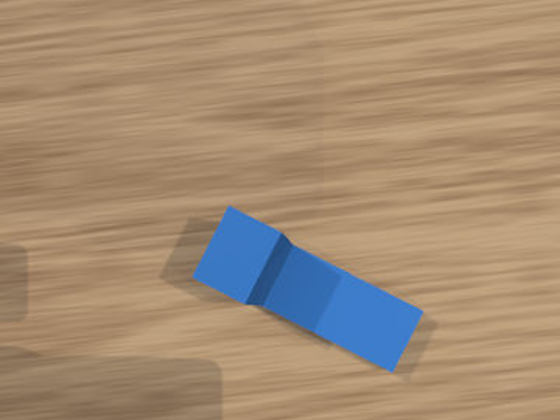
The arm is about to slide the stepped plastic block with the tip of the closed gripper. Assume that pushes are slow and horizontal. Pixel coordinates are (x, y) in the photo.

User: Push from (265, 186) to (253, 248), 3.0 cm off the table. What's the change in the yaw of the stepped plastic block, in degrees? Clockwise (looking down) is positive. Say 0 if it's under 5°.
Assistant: -21
